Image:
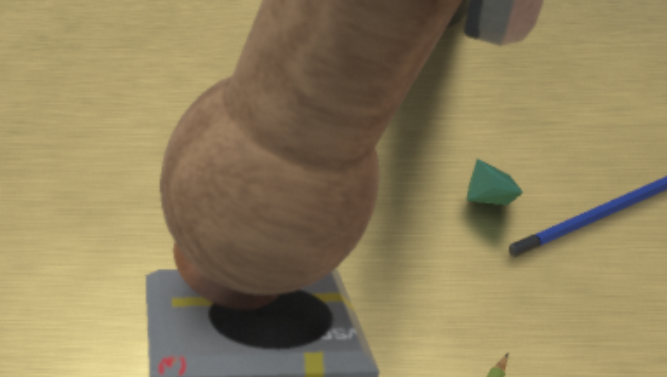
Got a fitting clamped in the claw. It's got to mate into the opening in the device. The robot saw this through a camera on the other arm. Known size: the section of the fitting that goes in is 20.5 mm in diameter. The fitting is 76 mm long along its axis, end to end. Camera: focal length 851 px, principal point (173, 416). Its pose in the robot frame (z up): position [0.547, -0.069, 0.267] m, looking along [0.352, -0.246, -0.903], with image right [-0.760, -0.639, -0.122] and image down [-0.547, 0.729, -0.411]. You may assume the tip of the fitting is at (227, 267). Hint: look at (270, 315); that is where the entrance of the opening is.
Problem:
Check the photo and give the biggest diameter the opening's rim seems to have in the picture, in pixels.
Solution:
125 px

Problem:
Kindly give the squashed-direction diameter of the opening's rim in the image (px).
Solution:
65 px

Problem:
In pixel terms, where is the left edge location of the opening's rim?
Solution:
(208, 312)

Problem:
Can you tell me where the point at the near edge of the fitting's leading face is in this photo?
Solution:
(219, 305)

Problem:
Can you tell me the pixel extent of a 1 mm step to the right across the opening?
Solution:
5.9

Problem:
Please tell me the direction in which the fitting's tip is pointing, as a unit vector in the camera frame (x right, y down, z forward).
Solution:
[-0.30, 0.57, 0.77]

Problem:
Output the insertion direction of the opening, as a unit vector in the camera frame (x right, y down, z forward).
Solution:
[0.01, 0.79, 0.62]

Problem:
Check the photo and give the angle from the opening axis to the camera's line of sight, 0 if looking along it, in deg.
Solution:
58.8°

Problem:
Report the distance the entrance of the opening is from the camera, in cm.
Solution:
14.7 cm

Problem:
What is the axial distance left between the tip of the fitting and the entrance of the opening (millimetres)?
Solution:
4.8 mm

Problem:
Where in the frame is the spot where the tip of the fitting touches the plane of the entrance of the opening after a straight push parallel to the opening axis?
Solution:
(226, 291)

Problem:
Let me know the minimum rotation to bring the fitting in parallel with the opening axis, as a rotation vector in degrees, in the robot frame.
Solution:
[0, 21, 10]

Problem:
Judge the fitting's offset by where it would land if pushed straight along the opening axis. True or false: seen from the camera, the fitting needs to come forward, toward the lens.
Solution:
True

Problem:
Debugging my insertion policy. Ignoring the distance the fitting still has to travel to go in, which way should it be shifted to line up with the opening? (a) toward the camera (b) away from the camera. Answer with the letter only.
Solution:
a

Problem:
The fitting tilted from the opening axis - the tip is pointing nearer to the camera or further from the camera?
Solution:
Further

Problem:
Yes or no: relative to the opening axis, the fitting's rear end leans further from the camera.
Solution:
No

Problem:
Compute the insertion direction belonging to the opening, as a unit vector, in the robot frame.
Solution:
[-0.22, 0.42, -0.88]
